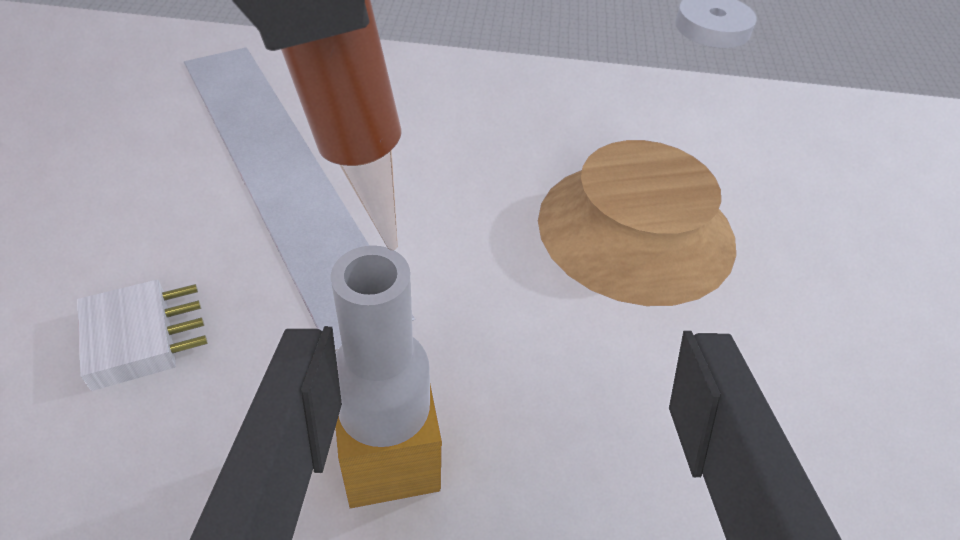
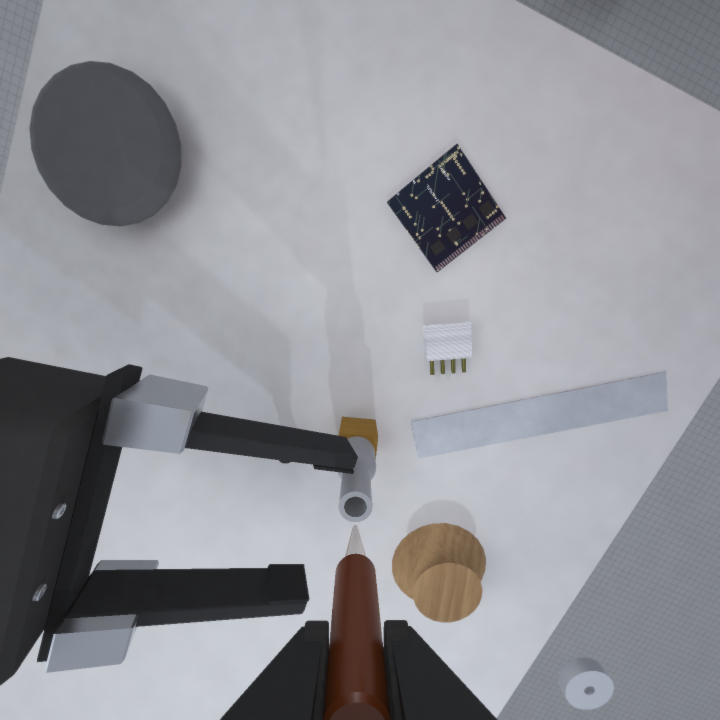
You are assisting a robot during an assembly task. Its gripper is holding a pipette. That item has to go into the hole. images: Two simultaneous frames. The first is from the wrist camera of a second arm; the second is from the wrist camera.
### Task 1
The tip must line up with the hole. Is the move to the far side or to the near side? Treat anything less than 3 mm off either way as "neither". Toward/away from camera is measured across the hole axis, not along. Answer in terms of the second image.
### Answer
Near side

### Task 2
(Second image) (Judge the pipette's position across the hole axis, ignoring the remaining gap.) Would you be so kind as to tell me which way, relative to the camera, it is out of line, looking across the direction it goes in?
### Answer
Away from the camera

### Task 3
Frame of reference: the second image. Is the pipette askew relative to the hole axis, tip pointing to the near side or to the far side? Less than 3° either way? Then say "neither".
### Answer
Far side

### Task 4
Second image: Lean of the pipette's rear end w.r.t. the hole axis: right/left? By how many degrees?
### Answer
1° right
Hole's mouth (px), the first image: (370, 274)
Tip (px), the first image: (392, 246)
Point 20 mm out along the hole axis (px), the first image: (363, 205)
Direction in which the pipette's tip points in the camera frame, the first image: [0.10, 0.64, 0.76]
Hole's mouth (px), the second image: (355, 507)
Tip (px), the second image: (355, 527)
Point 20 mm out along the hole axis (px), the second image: (354, 538)
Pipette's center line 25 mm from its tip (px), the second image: (355, 566)
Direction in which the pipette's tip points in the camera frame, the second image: [-0.02, 0.00, 1.00]
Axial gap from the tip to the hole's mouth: 7 mm
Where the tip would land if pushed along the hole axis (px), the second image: (355, 516)
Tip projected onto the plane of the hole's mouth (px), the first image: (394, 269)
